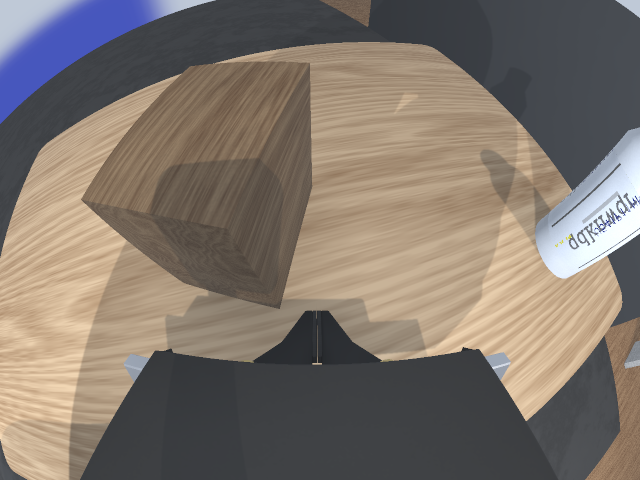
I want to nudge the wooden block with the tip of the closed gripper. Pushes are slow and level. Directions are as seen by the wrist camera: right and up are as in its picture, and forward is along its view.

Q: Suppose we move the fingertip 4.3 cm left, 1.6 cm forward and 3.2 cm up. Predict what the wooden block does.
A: It slides, and turns clockwise by about 35° (seen from above).
